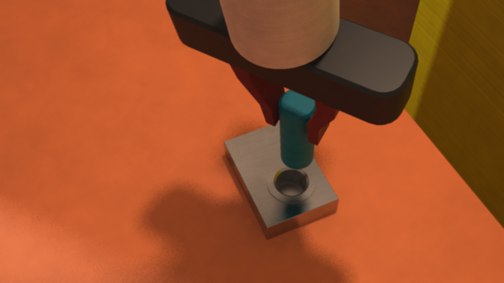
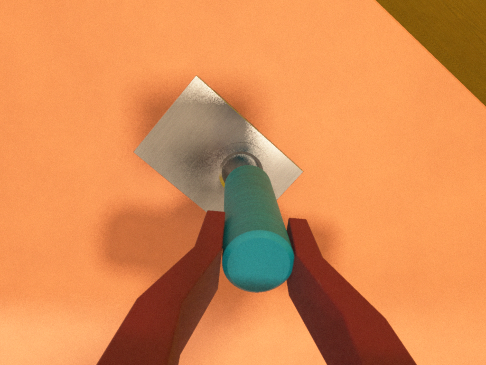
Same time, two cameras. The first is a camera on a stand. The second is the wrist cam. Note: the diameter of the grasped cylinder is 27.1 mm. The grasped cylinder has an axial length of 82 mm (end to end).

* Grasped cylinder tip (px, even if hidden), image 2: [247, 186]
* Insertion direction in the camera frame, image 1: [0.03, 0.59, 0.81]
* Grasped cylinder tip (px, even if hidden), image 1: [297, 155]
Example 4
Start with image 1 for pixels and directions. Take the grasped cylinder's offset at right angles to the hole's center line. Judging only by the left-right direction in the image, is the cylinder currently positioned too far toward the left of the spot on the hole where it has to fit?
No
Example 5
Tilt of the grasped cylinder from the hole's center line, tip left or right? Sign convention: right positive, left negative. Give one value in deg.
1
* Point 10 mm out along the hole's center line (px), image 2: [241, 176]
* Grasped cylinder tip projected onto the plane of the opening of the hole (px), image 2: [246, 172]
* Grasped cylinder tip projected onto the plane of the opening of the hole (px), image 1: [295, 181]
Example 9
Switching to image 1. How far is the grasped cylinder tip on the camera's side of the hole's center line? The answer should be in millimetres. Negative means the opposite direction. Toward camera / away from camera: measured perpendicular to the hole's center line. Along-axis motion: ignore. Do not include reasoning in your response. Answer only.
0.3
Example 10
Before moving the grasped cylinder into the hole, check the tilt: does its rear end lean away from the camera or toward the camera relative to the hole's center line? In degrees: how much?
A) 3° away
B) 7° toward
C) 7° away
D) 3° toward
B
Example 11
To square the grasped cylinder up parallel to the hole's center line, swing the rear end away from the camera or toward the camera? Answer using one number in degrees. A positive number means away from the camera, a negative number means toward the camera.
7
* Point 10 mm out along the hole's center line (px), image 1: [291, 175]
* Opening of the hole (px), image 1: [291, 181]
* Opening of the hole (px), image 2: [241, 173]
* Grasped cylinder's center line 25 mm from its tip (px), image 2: [250, 203]
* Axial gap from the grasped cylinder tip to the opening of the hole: 40.5 mm
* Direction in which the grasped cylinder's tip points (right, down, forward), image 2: [-0.04, -0.34, 0.94]
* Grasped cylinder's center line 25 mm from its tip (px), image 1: [297, 141]
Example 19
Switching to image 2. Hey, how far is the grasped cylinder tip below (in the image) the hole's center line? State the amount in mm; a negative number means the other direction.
-1.0
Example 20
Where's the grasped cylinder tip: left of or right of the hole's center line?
Right
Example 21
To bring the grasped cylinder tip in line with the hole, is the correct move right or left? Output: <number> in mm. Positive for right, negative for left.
-3.6
